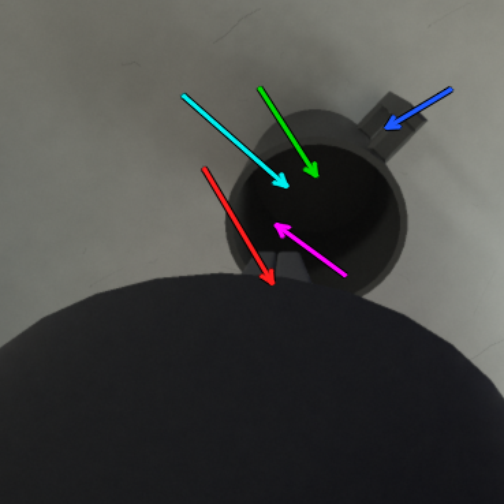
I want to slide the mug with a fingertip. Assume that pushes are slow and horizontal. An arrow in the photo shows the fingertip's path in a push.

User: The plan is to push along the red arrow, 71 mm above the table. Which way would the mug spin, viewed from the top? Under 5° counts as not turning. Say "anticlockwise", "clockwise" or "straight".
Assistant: anticlockwise
